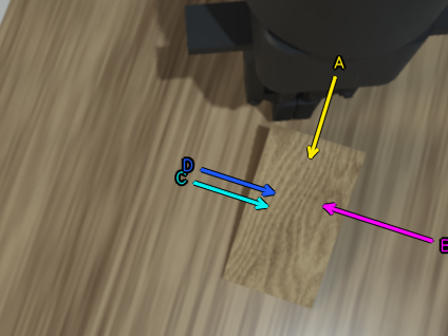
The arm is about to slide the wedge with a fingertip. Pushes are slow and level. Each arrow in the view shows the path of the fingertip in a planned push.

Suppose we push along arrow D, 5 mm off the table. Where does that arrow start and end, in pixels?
From (202, 169) to (273, 192)

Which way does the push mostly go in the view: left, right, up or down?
right

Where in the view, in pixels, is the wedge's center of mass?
(296, 198)

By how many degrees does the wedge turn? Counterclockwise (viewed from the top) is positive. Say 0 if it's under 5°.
0
